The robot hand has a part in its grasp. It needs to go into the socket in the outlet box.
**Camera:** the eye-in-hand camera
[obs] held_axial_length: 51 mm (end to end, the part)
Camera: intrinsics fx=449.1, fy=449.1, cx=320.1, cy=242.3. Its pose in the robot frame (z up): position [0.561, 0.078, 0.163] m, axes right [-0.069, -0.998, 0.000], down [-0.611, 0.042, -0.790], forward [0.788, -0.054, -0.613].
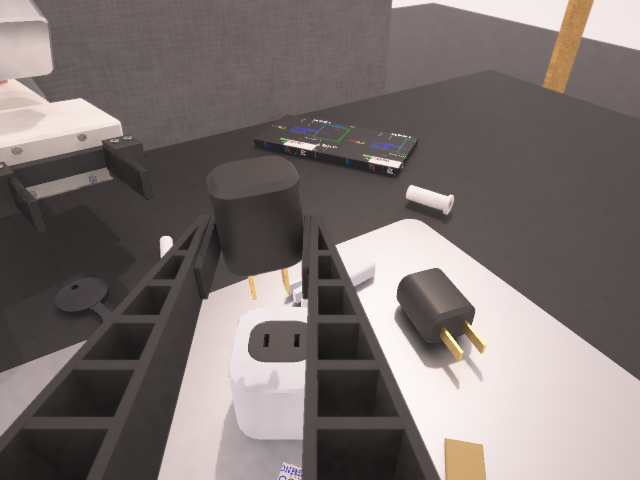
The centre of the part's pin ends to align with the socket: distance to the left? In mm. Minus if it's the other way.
-3
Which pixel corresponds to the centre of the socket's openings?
(281, 340)
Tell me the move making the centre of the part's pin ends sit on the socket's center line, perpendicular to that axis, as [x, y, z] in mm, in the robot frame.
[-1.2, -2.9, 0.0]
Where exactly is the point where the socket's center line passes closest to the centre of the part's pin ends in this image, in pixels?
(277, 292)
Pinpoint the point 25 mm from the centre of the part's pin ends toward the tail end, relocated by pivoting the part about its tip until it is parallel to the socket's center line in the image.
(265, 238)
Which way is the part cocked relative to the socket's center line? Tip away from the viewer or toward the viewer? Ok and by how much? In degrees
0 deg
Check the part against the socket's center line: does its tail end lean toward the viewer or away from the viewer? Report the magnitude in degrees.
0 deg
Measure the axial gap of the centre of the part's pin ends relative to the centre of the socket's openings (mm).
27
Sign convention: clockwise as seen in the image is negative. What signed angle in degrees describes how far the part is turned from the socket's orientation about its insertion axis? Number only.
16
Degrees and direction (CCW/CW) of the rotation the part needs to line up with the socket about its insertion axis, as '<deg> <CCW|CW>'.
16 CW
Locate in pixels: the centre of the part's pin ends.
(270, 291)
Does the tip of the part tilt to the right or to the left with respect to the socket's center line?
Right
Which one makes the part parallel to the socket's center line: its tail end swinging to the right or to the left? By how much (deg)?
2 deg right
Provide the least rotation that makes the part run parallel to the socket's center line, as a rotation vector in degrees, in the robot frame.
[3, 0, 0]
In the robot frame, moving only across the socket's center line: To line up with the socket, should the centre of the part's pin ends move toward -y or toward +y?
-y
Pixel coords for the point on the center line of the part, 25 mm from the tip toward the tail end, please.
(262, 238)
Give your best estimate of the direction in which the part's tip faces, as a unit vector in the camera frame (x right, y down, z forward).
[0.04, 0.79, 0.61]
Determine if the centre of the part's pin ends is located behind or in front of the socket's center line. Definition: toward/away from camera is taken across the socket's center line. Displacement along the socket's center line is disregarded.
Behind
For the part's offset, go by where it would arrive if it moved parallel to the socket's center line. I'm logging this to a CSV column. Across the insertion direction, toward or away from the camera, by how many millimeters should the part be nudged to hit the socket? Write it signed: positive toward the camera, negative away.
1
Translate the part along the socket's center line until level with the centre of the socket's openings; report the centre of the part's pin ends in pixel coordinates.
(274, 338)
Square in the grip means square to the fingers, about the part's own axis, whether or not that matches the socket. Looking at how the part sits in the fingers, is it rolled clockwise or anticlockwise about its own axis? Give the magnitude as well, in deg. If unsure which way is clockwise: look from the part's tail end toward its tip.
16 deg anticlockwise
